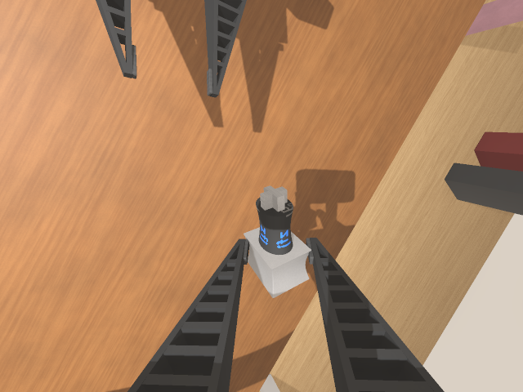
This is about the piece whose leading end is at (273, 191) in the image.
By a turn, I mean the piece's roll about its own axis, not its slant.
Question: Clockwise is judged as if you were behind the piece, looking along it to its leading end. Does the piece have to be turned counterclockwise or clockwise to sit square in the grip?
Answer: counterclockwise

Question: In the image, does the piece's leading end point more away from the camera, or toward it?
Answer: toward

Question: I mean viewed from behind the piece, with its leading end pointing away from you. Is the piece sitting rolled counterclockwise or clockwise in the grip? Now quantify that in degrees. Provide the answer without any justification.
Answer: clockwise, 31.3 deg

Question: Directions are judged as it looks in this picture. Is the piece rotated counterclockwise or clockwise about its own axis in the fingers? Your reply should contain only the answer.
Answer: counterclockwise

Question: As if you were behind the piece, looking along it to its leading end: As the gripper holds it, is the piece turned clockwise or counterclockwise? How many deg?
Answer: clockwise, 31.3 deg
